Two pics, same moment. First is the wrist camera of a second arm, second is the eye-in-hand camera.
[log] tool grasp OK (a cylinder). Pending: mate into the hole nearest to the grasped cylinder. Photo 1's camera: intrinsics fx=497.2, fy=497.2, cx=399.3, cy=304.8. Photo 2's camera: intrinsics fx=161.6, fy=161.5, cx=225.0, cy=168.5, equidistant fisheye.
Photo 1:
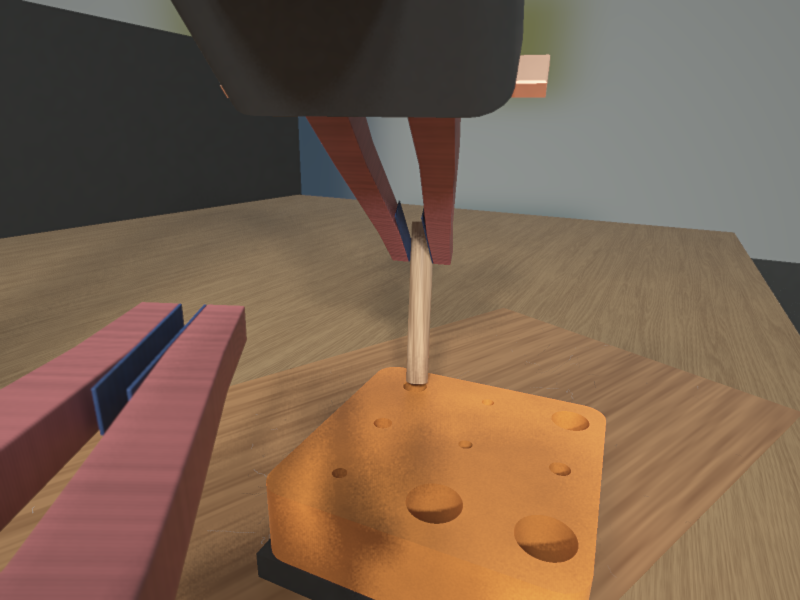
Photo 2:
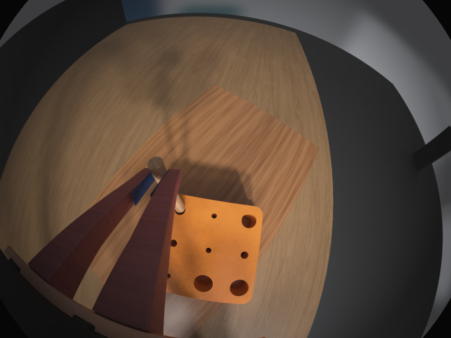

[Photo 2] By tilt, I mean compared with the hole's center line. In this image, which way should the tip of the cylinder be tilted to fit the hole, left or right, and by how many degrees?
Left, 2 degrees
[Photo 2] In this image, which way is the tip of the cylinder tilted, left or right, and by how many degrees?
Right, 2 degrees
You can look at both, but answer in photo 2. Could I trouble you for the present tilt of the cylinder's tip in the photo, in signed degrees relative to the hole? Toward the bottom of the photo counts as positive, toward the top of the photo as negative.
+11°
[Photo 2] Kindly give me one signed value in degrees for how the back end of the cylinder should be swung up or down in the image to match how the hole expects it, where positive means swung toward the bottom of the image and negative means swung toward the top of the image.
+11°
